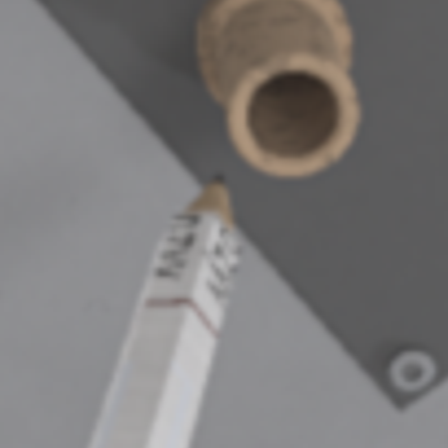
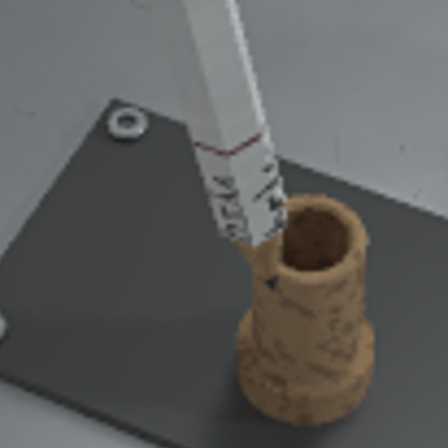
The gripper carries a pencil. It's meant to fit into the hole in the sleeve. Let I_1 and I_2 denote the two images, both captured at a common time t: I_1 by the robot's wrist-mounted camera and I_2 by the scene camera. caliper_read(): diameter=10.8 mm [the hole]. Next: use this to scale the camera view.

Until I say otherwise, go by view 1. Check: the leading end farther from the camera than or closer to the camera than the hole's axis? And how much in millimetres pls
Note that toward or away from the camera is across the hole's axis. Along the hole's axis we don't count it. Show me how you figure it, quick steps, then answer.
View 1: leading end at [220, 177], hole at [293, 116]
View 2: leading end at [272, 287], hole at [309, 236]
Let g be the gap along the axis, d the offset away from view 1's camera, and s the offset to the right in view 1
s ≈ -9.5 mm
In view 1 it looks 4.4 mm out along the axis: 0.35 g + 0.93 d + 0.06 s = 4.4
In view 2 it looks -6.6 mm out along the axis: 0.62 g - 0.6 d + 0.51 s = -6.6
Solving: g = 1.7 mm, d = 4.7 mm
Answer: farther, 4.7 mm

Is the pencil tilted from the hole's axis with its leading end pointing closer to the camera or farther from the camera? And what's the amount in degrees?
closer, 1°

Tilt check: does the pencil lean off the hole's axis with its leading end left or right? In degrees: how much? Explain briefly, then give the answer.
Leading end at [220, 177]
50 mm back along its center line: [153, 399]
If it were straight, that would be at [252, 377]
The difference has a component of 102.2 px left
At about 10.82 px/mm, that's 102.2 / 10.82 = 9.4 mm
Its tail end leans asin(9.4 / 50) = 11° that way, so its leading end points right
Answer: right, 11°
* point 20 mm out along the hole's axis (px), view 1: [310, 181]
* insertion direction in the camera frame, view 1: [0.02, -0.44, 0.90]
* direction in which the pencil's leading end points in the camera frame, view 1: [0.20, -0.48, 0.85]
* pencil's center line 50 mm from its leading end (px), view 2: [209, 61]
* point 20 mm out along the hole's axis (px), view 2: [312, 136]
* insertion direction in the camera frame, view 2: [0.07, 0.63, 0.78]
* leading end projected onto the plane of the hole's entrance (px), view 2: [272, 295]
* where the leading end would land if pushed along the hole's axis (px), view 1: [219, 172]
